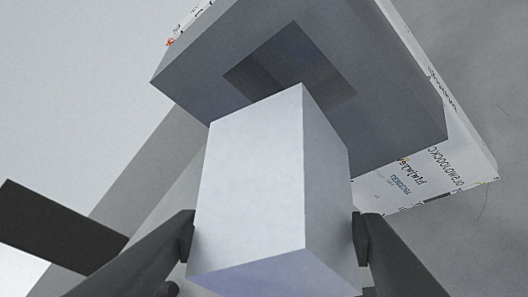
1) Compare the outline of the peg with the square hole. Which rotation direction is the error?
Clockwise
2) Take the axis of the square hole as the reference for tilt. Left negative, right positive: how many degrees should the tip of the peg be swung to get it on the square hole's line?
7.5°
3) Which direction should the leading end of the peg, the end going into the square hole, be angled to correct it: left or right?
right
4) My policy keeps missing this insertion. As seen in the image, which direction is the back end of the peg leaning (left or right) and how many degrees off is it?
Right, 7.5 degrees
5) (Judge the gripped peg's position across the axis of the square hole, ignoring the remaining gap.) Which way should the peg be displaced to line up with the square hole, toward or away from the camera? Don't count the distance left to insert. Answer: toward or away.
toward
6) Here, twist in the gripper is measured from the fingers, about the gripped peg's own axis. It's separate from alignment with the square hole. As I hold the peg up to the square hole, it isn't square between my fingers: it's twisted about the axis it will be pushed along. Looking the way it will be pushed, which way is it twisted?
Counterclockwise
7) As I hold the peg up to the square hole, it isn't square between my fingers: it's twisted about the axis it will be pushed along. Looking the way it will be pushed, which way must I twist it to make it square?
Clockwise
